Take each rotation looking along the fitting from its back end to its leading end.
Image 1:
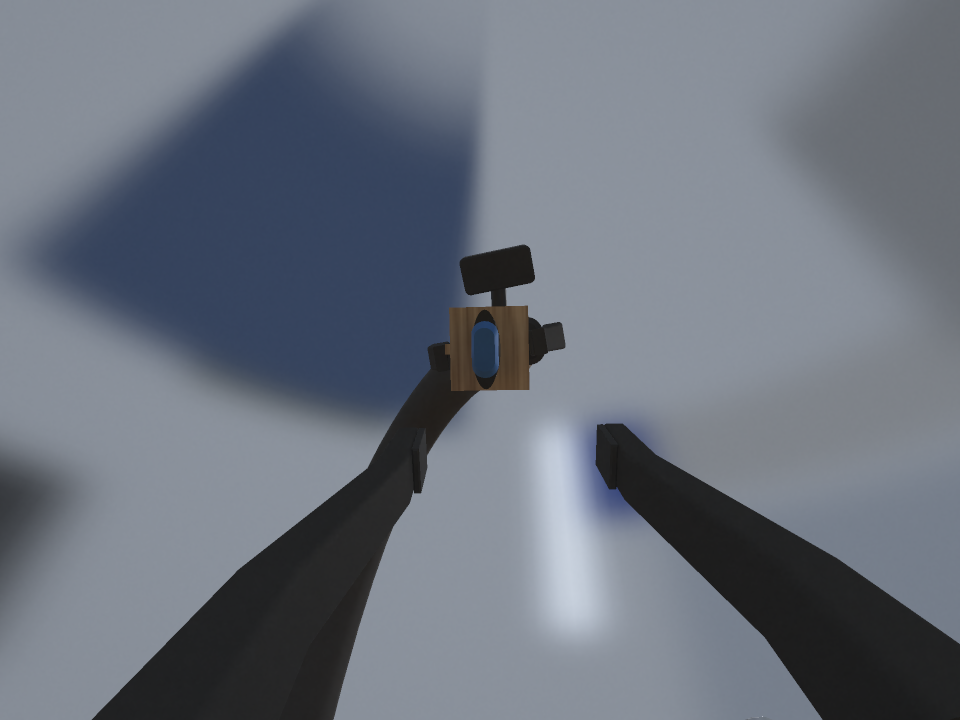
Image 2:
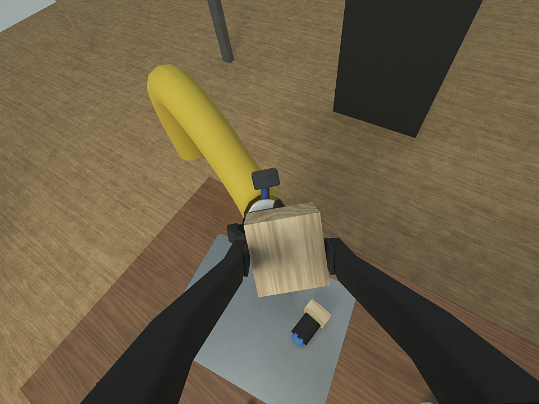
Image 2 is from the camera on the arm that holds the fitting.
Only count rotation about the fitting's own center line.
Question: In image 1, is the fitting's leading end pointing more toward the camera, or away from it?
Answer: Toward

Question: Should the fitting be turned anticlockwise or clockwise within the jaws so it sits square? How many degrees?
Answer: Clockwise, 9 degrees

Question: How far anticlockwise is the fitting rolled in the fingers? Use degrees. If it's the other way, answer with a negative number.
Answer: +9
